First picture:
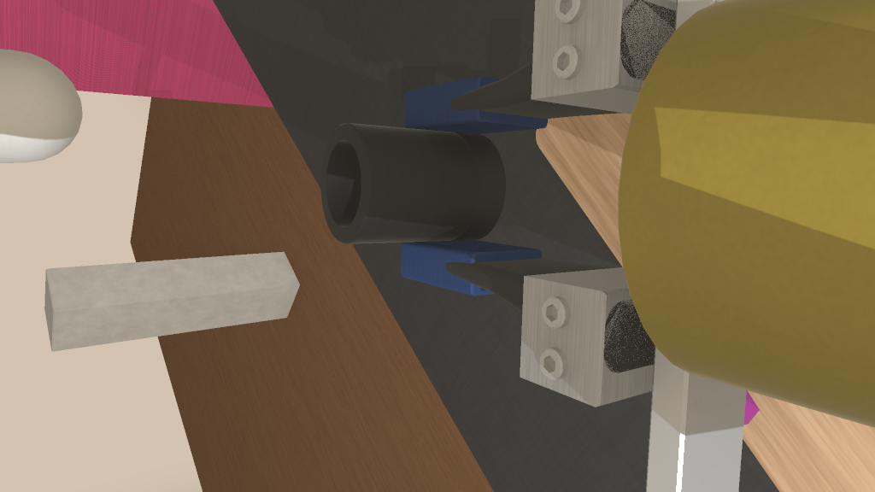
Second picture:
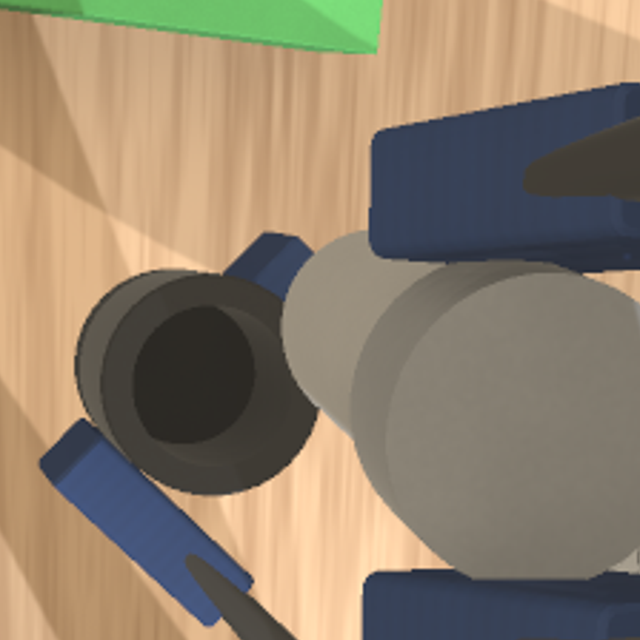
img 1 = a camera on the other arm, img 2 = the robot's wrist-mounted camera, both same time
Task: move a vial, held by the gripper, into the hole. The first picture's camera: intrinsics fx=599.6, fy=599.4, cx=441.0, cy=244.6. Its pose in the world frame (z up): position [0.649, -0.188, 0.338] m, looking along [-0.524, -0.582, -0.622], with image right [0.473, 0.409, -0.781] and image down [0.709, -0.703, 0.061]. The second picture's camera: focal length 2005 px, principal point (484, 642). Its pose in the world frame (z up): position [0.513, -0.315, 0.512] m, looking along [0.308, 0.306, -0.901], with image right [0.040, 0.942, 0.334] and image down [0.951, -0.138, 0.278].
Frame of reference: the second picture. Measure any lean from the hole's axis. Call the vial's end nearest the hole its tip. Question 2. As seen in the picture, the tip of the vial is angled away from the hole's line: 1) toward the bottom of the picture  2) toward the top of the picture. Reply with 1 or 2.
2
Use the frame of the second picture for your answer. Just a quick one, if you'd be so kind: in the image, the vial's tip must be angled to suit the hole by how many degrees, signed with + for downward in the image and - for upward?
+6°
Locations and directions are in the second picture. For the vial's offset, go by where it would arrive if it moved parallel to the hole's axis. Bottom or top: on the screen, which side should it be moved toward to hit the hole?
bottom
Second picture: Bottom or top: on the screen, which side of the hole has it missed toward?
top
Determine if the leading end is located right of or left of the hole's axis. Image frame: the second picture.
Right
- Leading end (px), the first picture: (80, 108)
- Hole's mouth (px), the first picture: (342, 183)
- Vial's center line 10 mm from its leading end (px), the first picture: (14, 107)
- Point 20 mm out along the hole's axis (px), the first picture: (253, 181)
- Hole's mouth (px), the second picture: (213, 386)
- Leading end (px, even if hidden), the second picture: (361, 316)
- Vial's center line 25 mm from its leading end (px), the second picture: (421, 355)
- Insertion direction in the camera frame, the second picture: [-0.28, -0.19, 0.94]
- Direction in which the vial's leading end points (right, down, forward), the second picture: [-0.27, -0.29, 0.92]
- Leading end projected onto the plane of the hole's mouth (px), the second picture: (270, 300)
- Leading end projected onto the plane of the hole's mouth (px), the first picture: (338, 129)
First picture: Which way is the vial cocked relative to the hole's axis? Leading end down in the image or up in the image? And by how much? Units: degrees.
Up, 4 deg
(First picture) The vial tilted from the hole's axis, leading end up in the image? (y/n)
Yes
